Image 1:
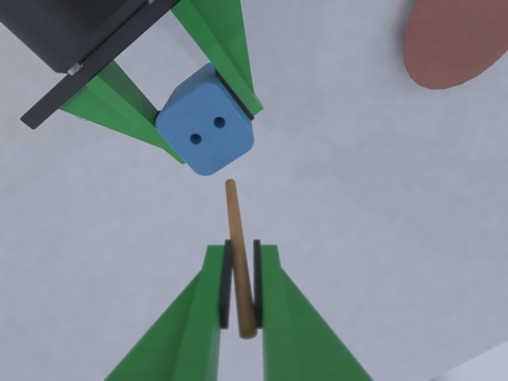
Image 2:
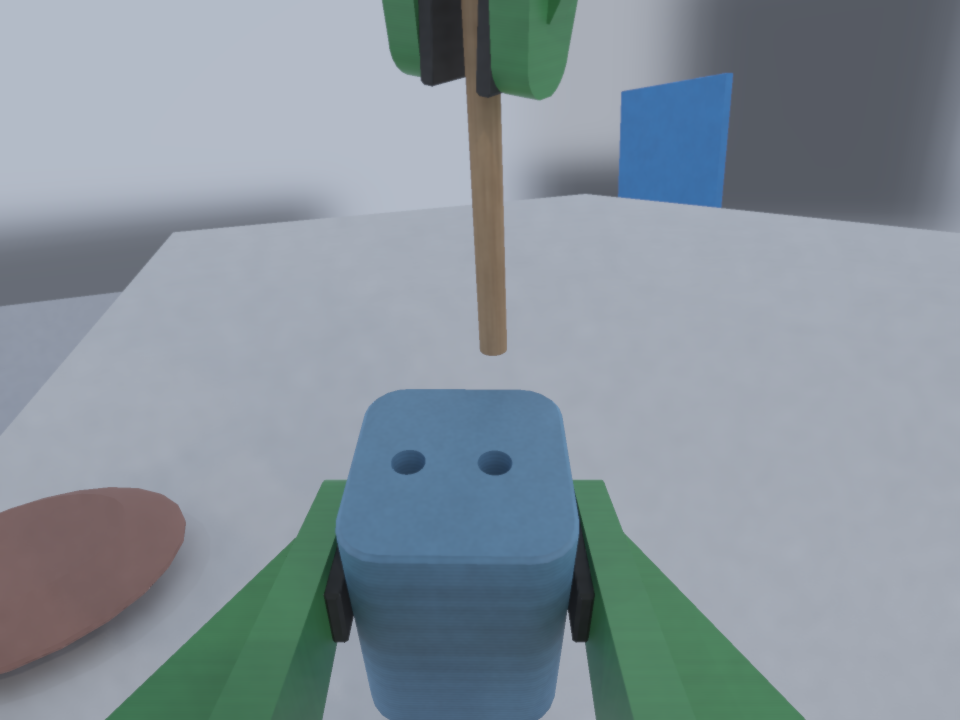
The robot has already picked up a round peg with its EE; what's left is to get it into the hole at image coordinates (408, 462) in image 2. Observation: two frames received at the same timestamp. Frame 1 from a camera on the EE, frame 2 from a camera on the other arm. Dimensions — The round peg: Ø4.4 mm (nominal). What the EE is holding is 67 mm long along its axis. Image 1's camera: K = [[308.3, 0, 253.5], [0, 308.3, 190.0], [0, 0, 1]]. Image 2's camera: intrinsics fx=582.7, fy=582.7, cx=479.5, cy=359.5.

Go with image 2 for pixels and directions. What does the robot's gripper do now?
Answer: Swing the round peg's rear end 2° right and 4° toward the camera, pivoting on its tip. Shift the round peg 13.0 mm left and 21.6 mm toward the camera. Then push it straight in.
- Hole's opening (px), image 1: (219,122)
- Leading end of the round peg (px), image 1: (230,183)
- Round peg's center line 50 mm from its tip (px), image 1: (241,278)
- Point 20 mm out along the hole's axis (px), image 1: (217,144)
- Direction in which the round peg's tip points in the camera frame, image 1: [-0.13, -0.55, 0.82]
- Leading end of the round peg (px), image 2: (493,349)
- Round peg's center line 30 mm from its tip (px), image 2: (486,157)
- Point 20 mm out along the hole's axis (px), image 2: (395,335)
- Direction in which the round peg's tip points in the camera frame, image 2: [0.05, 0.85, 0.52]
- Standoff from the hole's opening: 3.2 mm
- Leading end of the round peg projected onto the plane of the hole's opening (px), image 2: (493,364)
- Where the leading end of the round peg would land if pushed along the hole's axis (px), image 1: (230,179)
